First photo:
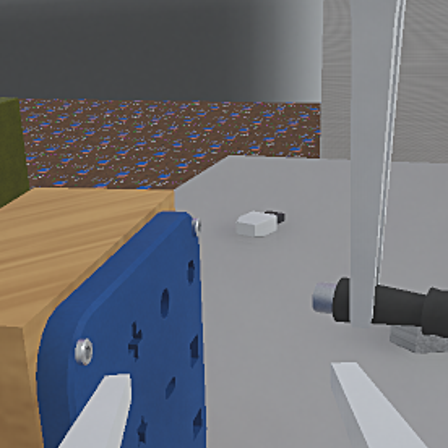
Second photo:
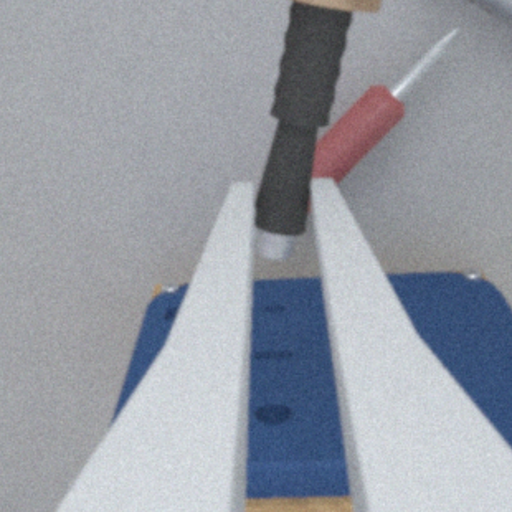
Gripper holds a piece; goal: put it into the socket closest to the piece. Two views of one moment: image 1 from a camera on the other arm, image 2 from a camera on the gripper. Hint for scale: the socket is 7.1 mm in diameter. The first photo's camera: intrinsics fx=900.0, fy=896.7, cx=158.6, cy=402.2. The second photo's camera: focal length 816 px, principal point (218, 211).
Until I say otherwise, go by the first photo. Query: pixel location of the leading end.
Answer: (317, 296)

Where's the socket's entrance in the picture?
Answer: (165, 304)

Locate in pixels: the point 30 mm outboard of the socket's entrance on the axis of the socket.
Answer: (293, 311)

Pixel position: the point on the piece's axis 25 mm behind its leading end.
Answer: (432, 312)

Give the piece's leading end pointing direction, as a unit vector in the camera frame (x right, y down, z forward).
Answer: [-0.85, -0.19, 0.49]

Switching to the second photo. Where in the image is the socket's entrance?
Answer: (273, 412)

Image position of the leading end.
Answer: (272, 251)

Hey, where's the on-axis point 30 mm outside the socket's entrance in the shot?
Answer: (265, 270)

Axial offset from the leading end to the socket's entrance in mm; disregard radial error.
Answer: 35.5 mm

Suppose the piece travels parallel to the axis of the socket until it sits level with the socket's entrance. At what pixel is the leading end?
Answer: (282, 426)

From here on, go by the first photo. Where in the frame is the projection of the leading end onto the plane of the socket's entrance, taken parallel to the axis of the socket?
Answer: (162, 288)

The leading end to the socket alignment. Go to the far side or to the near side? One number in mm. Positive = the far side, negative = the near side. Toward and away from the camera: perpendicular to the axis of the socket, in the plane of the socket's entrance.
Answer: 3.1

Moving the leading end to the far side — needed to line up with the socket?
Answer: Yes

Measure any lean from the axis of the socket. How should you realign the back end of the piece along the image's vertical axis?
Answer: Tilt it up

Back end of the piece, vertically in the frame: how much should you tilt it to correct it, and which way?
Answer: 4°, up

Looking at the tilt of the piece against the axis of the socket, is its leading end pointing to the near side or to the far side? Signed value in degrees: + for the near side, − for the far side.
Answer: -13

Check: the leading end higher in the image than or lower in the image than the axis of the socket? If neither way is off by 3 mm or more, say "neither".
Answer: Higher

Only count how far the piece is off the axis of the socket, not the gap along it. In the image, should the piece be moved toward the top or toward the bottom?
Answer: Bottom
